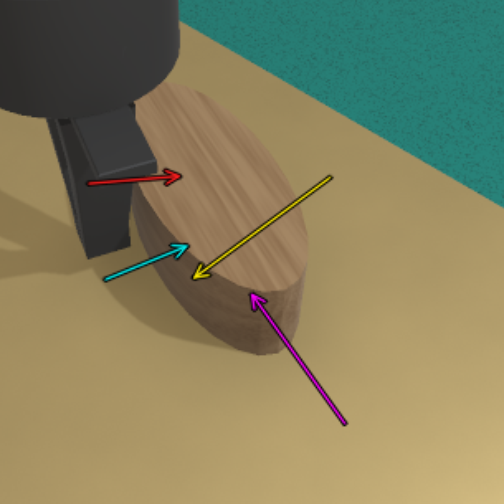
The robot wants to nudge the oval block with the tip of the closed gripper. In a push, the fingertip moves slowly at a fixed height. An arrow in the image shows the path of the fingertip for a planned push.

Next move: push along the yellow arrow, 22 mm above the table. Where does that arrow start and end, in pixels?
From [330, 177] to [194, 277]

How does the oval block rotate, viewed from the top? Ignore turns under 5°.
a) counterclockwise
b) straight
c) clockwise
c
